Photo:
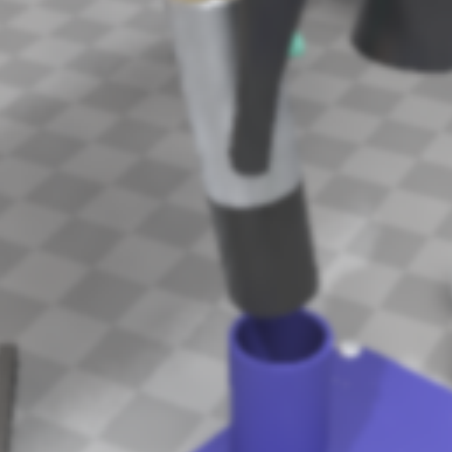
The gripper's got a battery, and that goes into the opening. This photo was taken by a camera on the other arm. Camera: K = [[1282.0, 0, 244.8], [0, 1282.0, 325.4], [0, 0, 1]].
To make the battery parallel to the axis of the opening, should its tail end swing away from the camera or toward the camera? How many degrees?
Away, 0.5°
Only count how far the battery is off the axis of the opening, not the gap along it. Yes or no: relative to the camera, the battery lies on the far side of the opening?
No
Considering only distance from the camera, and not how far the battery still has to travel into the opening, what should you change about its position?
Move it farther from the camera
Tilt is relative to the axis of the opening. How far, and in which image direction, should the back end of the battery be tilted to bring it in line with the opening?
9.4° to the right
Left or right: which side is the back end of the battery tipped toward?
Left
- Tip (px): (274, 289)
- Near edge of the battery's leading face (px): (274, 318)
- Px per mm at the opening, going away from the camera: 3.0
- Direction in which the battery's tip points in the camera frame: [0.17, 0.78, 0.61]
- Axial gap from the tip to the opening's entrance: 16 mm
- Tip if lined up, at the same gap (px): (282, 272)
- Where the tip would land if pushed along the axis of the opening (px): (273, 352)
